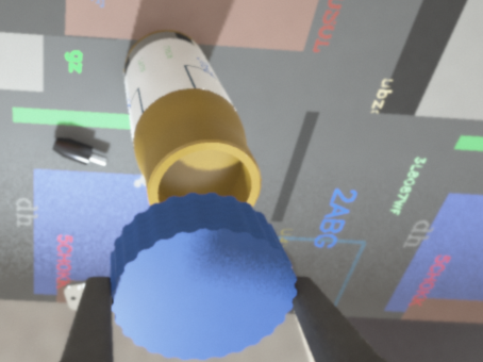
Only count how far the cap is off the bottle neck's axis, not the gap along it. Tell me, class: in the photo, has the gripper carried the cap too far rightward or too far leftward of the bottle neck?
It has carried it too far leftward.

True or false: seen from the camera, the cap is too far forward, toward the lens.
True
